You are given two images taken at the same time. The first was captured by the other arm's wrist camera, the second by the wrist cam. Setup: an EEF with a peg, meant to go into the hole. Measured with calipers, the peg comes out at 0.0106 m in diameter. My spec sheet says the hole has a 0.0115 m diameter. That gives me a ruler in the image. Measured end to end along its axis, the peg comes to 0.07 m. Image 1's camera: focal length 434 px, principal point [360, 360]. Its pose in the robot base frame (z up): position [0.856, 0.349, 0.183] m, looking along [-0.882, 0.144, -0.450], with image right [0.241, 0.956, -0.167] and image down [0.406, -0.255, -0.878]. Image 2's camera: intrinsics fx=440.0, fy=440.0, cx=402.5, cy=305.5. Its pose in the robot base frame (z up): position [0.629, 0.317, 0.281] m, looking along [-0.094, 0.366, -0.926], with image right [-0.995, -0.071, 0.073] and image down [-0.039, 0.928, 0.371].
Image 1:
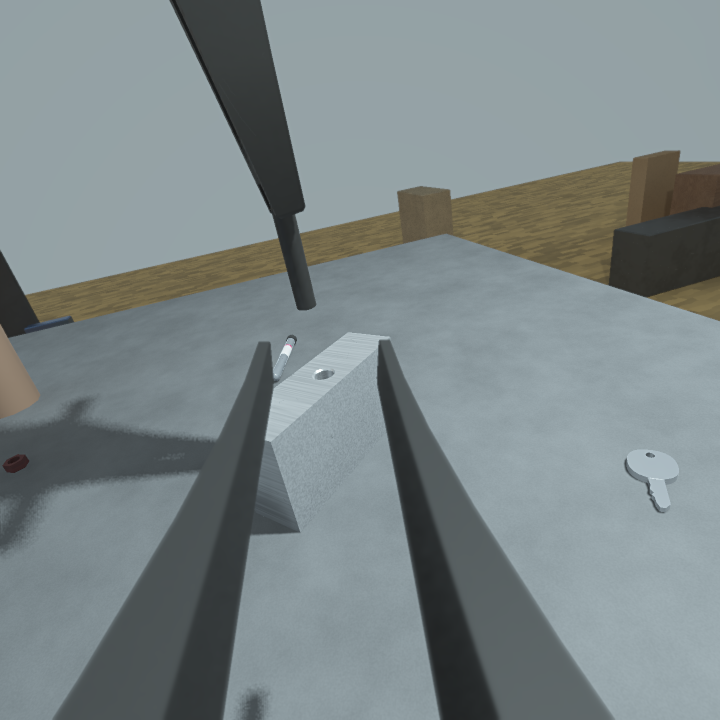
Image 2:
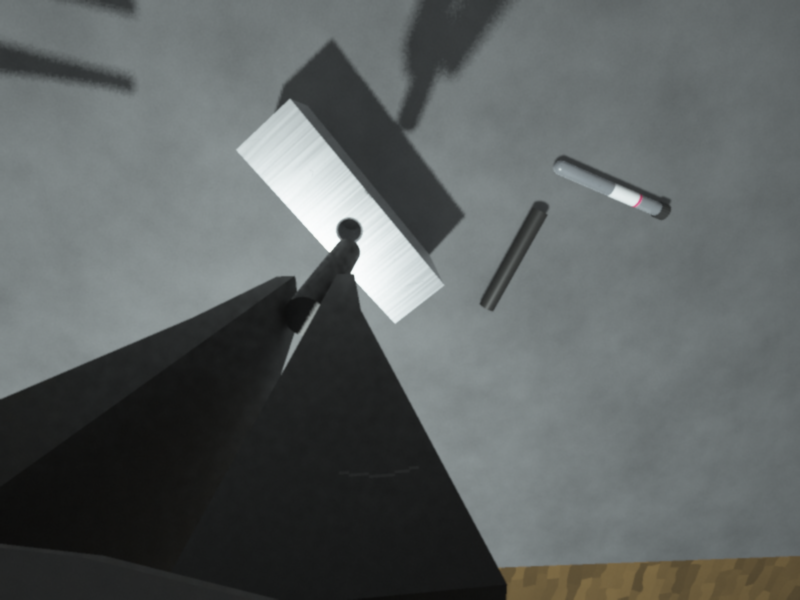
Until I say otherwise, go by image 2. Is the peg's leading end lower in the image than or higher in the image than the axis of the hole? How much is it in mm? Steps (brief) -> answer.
Leading end at [347, 251], hole at [349, 230]
Gap along the axis ≈ 41.2 mm
Pushed straight in, it lands at [351, 230]
Its miss has a component of 0.7 px toward the top of the picture
Scale that way ≈ 2.05 px/mm
Offset = 0.7 / 2.05 = 0.3 mm
=> higher, 0.3 mm
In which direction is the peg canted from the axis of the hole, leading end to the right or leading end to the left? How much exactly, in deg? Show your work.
Leading end at [347, 251]
50 mm back along its center line: [320, 291]
If it were straight, that would be at [339, 295]
The difference has a component of 18.7 px to the left
At about 3.45 px/mm, that's 18.7 / 3.45 = 5.4 mm
Its tail end leans asin(5.4 / 50) = 6° that way, so its leading end points to the right
=> right, 6 deg
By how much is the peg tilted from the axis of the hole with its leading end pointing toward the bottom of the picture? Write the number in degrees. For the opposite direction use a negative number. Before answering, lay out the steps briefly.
Leading end at [347, 251]
50 mm back along its center line: [320, 291]
If it were straight, that would be at [339, 295]
The difference has a component of 4.1 px toward the top of the picture
At about 3.22 px/mm, that's 4.1 / 3.22 = 1.3 mm
Its tail end leans asin(1.3 / 50) = 1° that way, so its leading end points toward the bottom of the picture
=> 1
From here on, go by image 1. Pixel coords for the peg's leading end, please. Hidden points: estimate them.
[306, 305]
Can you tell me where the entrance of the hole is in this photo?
[323, 373]
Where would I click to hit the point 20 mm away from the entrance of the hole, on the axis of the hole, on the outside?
[316, 342]
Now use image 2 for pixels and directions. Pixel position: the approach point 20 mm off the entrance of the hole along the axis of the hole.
[347, 240]
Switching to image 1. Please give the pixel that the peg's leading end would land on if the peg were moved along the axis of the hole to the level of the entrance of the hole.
[322, 373]
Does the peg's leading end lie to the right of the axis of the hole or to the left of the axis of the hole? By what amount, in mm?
left, 0.5 mm
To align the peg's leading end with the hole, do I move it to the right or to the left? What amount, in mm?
right, 0.5 mm
